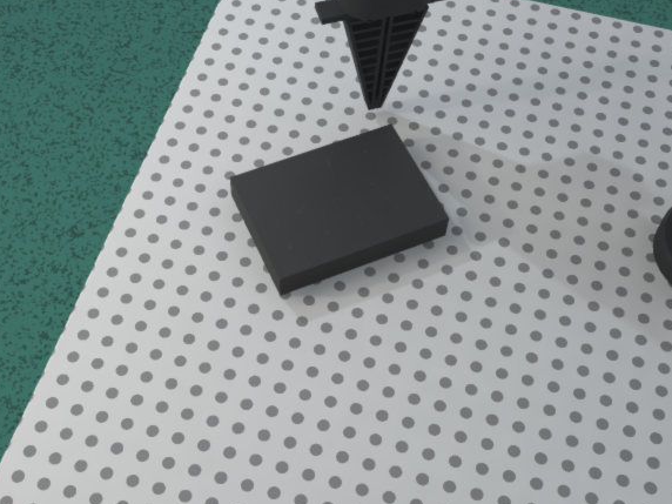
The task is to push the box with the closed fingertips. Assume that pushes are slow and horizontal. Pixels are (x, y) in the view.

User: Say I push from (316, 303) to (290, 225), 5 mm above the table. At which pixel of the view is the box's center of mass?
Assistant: (337, 206)

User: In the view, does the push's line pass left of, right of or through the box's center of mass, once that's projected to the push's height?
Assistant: Left of it

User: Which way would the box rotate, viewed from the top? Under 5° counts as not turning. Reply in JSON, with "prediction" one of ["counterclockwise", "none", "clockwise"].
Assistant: {"prediction": "clockwise"}
